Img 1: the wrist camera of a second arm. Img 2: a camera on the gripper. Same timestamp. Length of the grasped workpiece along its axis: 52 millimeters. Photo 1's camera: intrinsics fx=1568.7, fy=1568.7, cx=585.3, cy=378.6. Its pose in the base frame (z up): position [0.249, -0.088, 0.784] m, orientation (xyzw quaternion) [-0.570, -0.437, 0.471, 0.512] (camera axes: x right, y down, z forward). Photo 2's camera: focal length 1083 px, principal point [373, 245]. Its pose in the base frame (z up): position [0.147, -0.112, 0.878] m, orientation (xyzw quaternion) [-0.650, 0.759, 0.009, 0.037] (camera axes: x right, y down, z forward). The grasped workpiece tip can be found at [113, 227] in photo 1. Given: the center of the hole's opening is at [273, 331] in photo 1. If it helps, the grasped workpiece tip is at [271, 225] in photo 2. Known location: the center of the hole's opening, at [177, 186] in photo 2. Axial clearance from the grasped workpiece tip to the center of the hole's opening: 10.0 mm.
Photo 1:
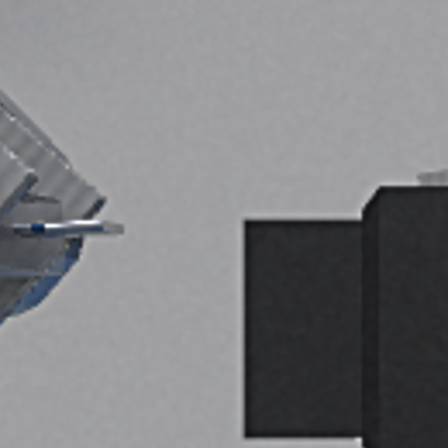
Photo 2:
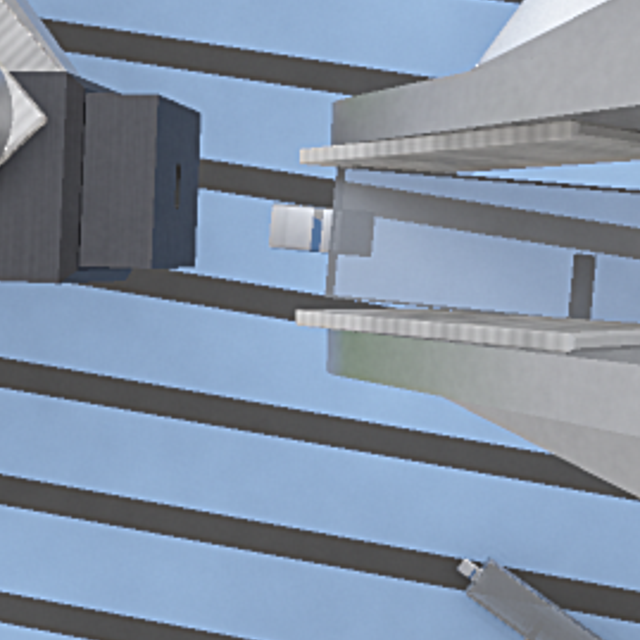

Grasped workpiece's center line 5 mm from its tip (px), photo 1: [30, 231]
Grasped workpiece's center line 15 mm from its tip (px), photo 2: [459, 242]
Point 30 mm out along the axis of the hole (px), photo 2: [526, 195]
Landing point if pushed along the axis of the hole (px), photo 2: [151, 221]
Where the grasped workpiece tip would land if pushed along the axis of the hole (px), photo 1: [285, 227]
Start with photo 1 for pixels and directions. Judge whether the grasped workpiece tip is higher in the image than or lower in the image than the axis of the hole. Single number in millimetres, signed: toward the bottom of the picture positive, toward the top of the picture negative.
-6
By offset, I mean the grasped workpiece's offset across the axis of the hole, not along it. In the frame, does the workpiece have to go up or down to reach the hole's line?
It has to go down in the frame.
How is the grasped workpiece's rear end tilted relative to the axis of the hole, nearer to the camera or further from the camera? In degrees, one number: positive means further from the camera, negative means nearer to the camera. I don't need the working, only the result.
3
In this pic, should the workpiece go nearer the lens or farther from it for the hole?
Nearer
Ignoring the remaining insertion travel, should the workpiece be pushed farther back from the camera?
No.
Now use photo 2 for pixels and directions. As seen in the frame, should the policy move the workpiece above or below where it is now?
Above
